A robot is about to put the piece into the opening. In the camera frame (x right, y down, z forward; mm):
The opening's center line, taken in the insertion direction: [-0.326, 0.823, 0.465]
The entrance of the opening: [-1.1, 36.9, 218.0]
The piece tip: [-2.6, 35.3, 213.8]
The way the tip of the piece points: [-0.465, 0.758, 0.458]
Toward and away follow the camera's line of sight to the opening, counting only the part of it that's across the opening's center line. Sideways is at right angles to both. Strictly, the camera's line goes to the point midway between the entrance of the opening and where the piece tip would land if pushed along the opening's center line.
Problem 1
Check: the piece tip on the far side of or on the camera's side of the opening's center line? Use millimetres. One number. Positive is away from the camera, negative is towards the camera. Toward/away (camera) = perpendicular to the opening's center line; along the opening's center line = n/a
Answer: -3.3
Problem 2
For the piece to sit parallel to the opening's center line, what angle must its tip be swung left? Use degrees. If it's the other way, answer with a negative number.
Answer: -9
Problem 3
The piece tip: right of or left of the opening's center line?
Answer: Left
